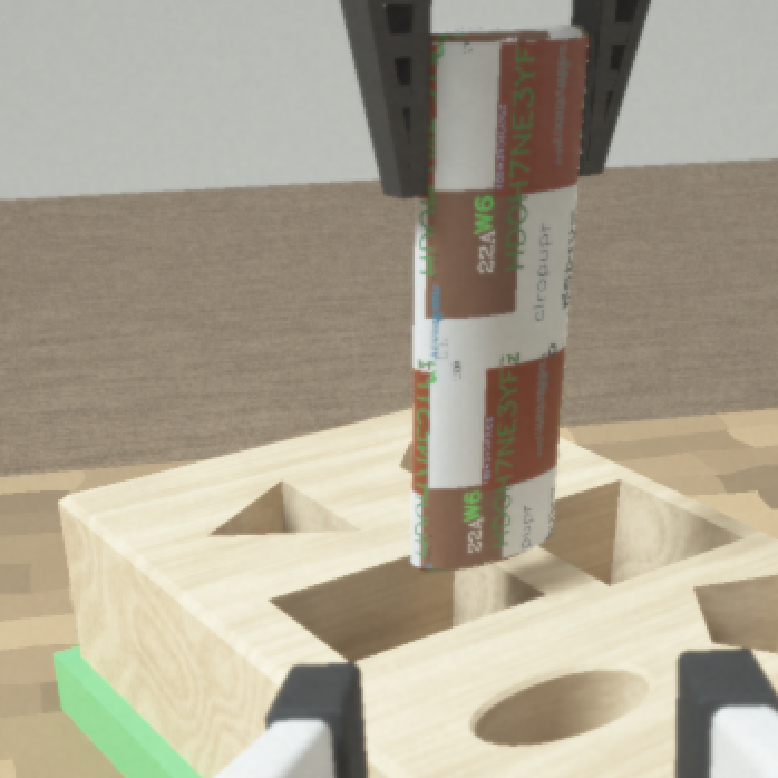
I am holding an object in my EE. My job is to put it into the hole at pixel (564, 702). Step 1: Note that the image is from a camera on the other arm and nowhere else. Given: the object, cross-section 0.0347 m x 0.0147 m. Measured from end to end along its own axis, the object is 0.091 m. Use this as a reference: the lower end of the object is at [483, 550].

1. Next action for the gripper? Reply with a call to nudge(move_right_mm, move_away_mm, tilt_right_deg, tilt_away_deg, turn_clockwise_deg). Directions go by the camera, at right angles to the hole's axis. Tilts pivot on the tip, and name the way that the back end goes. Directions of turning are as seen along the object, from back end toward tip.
nudge(16.9, -39.9, 0, -3, 2)
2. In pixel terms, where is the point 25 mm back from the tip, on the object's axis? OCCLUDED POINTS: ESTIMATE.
[488, 426]
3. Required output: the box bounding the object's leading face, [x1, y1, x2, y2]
[416, 530, 546, 572]
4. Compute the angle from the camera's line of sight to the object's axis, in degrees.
68
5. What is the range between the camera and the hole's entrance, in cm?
24.4 cm
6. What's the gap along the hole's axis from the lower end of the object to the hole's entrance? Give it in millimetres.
9.5 mm
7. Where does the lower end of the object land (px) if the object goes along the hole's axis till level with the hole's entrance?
[481, 593]
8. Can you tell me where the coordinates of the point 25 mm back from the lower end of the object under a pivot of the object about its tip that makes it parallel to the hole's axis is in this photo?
[488, 429]
